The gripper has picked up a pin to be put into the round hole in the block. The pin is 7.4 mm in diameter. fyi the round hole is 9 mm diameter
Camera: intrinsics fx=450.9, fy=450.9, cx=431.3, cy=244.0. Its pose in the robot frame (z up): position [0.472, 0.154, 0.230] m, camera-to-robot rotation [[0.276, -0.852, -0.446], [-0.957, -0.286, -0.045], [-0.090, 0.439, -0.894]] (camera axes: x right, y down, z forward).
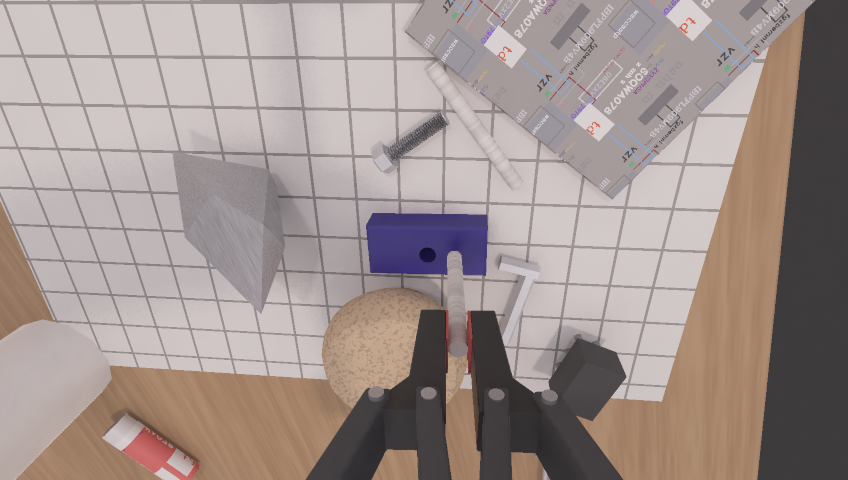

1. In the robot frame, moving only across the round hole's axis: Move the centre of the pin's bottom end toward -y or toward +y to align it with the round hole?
+y

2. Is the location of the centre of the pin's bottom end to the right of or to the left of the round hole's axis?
right

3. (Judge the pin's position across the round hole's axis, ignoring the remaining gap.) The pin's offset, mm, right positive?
14 mm

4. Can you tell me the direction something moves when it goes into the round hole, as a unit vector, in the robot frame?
[0.00, 0.00, -1.00]

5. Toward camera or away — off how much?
5 mm toward the camera.

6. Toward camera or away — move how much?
5 mm away from the camera.

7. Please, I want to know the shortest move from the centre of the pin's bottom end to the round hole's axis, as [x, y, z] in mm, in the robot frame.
[-7.0, 13.1, 0.0]

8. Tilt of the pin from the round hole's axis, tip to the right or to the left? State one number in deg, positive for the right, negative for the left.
-3.6

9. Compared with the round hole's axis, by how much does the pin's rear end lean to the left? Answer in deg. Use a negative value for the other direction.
-3.6

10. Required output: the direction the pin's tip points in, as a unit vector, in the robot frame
[-0.02, 0.06, -1.00]
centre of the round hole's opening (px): (427, 255)
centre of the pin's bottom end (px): (454, 257)
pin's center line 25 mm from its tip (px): (455, 282)
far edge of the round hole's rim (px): (426, 262)
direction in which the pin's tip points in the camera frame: [0.03, -0.44, 0.90]
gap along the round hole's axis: 7 mm
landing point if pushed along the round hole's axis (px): (455, 250)
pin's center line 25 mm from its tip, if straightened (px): (451, 282)
